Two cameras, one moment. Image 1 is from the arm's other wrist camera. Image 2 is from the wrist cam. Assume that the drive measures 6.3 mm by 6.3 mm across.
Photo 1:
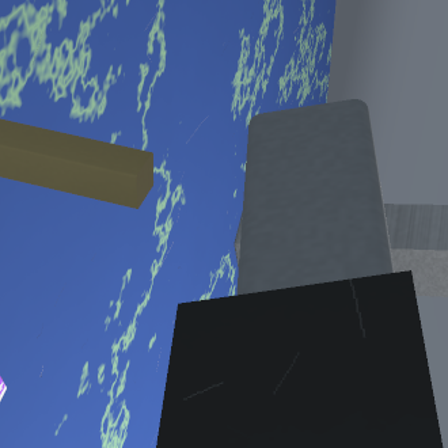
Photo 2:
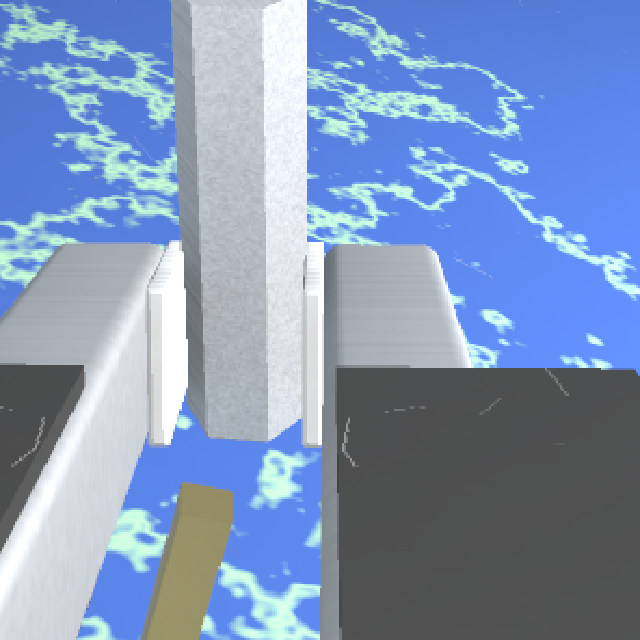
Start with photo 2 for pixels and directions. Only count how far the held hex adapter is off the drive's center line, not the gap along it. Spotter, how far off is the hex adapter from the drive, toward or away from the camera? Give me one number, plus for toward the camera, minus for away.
+7 mm
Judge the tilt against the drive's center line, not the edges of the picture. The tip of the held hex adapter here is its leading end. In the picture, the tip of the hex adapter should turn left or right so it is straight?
left
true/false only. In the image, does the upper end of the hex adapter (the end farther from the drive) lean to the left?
true
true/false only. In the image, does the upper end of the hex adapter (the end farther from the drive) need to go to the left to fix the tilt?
false
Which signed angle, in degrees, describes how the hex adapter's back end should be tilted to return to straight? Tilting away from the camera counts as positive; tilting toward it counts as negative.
+2°
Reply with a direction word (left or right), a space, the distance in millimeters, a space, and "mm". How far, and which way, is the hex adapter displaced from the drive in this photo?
right 2 mm
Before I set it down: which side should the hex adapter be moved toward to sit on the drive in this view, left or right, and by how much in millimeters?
Left, 2 millimeters
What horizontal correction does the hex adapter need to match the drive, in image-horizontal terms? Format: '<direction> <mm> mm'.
left 2 mm
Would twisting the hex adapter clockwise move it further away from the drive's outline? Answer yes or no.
No
